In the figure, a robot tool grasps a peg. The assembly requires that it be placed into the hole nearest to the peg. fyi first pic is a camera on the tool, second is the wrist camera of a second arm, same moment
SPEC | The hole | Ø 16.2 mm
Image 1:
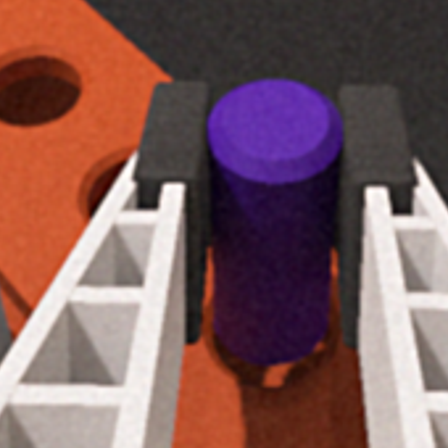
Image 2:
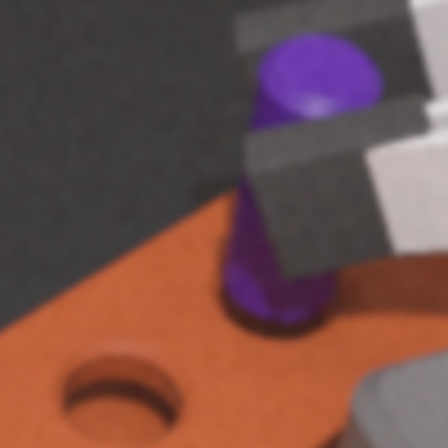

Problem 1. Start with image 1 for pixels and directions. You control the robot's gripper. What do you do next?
It's lined up and straight, so slide it straight in.
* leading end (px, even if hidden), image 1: (270, 320)
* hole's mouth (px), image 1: (271, 325)
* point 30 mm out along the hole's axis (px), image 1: (274, 182)
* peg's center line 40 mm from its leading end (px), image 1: (275, 119)
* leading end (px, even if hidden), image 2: (277, 287)
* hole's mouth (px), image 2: (276, 292)
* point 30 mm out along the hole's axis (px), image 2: (309, 132)
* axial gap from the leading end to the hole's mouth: 1.1 mm
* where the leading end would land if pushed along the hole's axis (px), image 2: (276, 292)
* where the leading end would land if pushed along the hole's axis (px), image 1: (270, 325)
